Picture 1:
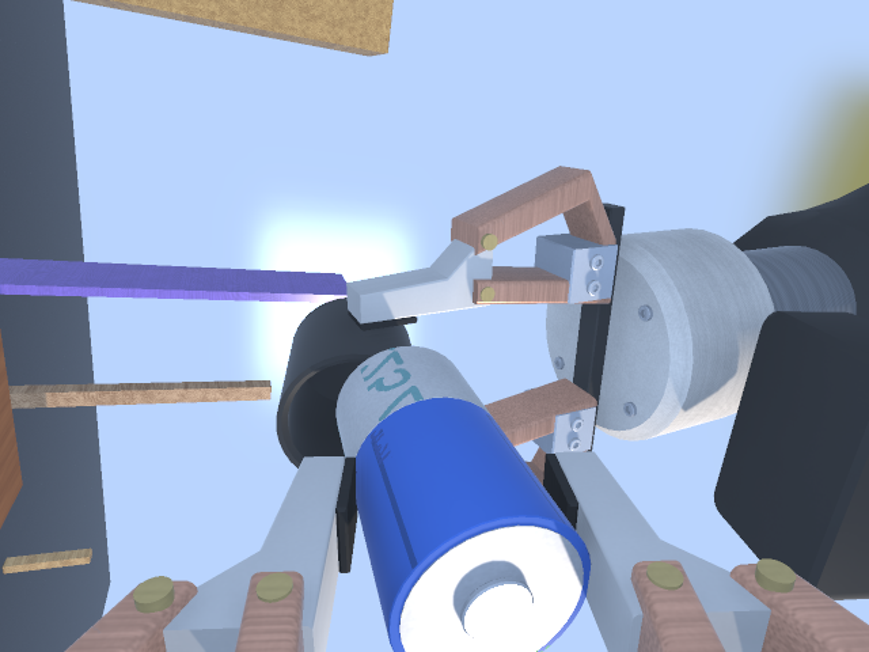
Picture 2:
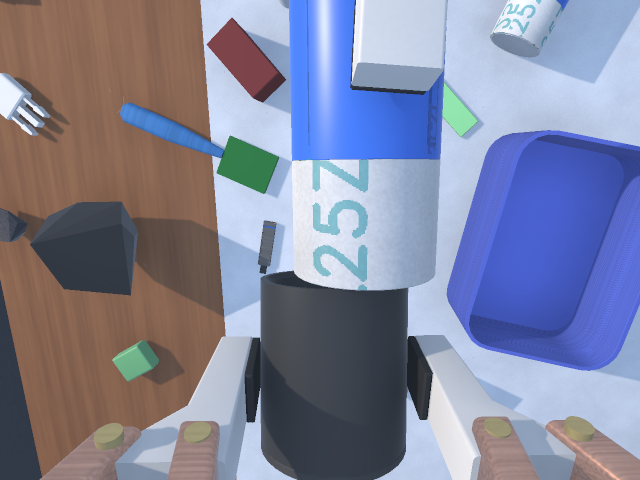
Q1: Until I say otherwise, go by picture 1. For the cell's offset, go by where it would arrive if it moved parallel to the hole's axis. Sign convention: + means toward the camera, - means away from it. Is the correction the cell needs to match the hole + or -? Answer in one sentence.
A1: The correction is -.
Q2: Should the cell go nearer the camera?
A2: No
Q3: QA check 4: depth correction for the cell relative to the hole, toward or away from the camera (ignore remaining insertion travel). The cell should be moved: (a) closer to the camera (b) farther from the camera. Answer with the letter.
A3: b
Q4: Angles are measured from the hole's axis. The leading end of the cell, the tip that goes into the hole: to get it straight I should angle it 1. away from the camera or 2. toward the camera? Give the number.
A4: 1
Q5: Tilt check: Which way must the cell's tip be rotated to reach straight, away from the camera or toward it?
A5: The tip must be rotated 1.5° away from the camera.
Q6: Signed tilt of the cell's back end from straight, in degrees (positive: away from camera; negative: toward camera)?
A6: +1.5°
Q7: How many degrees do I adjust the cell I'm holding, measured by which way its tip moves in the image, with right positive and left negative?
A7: 7.6°
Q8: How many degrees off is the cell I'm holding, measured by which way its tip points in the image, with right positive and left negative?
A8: -7.6°
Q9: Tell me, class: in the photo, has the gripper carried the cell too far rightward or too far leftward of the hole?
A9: It has carried it too far rightward.
